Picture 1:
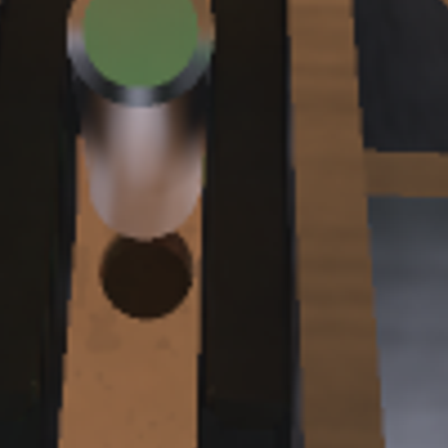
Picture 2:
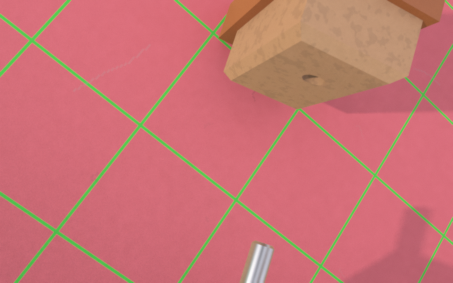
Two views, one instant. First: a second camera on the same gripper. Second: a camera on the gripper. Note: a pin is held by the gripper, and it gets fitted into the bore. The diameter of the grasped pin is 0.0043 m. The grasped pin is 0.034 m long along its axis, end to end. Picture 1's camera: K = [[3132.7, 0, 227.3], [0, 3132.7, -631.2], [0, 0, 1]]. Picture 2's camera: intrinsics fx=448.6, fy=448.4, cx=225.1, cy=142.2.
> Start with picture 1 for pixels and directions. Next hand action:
It's lined up and straight, so slide it straight in.
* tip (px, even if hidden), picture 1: (144, 183)
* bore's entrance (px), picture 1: (146, 270)
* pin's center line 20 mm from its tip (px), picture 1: (142, 103)
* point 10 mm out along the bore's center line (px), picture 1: (146, 247)
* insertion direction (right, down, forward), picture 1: [-0.02, 0.37, 0.93]
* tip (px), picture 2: (264, 243)
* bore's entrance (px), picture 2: (313, 80)
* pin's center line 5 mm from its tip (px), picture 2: (255, 270)
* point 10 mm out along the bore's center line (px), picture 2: (298, 127)
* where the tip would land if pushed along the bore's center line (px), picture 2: (313, 79)
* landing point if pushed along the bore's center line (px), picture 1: (146, 271)
